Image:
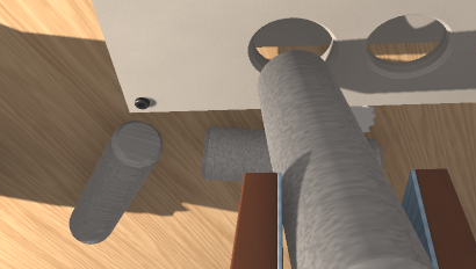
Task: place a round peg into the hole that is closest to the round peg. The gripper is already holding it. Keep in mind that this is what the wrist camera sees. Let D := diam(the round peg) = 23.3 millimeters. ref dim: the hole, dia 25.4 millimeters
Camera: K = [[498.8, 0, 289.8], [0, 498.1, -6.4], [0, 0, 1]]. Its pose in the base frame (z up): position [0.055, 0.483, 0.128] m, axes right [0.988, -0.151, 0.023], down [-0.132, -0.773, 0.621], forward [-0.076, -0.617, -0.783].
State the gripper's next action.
Swing the round peg's rear end 8 degrees to the left and 21 degrees away from the viewer, pivoting on its tip. Shift the round peg 6.6 mm toward the viewer. Then guide it straight in.

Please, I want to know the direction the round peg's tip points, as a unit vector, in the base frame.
[-0.18, -0.33, -0.92]

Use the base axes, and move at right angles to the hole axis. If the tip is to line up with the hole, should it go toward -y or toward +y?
+y

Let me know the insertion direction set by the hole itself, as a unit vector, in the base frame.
[0.00, 0.00, -1.00]

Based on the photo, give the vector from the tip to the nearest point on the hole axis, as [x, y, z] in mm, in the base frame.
[0.9, 6.6, 0.0]

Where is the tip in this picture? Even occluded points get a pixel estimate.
(294, 82)

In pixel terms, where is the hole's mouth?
(293, 51)

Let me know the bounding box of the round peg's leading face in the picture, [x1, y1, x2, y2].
[263, 53, 324, 109]

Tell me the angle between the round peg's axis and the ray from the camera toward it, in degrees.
29 degrees

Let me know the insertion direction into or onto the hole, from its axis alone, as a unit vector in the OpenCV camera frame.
[-0.02, -0.62, 0.78]

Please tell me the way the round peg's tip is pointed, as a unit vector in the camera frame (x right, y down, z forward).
[-0.15, -0.29, 0.94]

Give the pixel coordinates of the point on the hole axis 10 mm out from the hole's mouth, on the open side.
(294, 75)

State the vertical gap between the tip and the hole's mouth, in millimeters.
6.6 mm

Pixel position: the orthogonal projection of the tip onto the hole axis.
(293, 67)

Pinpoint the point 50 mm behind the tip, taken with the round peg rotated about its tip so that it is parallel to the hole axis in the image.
(300, 247)

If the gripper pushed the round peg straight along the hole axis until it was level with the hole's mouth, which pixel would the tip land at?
(293, 66)
